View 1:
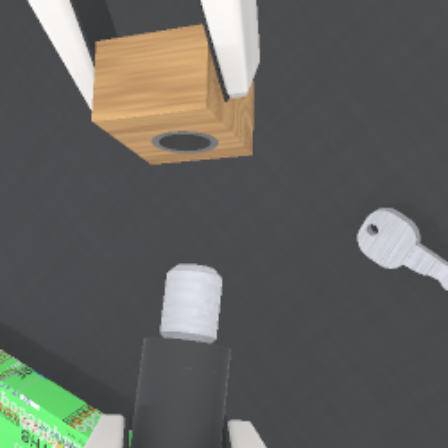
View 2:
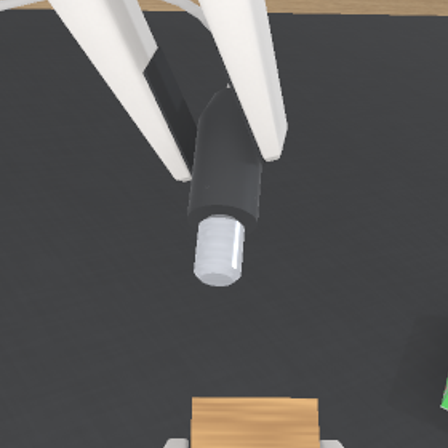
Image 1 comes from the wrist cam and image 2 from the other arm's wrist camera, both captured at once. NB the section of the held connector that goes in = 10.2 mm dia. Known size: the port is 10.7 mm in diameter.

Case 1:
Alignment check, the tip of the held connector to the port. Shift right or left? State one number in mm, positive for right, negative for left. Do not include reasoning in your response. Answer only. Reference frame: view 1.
-2.8
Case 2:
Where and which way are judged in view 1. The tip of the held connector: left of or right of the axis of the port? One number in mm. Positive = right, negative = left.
2.8
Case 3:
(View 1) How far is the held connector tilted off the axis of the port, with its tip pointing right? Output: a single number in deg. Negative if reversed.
5
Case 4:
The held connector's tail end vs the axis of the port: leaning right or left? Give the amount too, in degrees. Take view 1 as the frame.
Left, 5 degrees
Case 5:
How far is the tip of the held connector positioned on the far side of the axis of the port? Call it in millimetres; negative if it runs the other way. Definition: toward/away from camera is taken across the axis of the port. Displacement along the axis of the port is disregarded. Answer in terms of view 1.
-10.8
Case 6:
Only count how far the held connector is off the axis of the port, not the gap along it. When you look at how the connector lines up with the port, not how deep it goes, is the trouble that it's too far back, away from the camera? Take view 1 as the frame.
No
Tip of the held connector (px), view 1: (195, 268)
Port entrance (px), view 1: (185, 142)
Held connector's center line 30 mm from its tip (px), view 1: (176, 435)
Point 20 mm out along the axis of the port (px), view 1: (182, 237)
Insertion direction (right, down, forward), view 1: [0.04, -0.97, 0.25]
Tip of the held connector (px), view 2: (216, 279)
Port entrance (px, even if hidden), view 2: (246, 420)
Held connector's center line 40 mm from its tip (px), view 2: (231, 124)
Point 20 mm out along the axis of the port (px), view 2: (246, 330)
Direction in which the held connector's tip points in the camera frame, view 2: [-0.09, 0.90, -0.43]
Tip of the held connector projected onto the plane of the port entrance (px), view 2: (215, 408)
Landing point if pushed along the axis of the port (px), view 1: (199, 124)
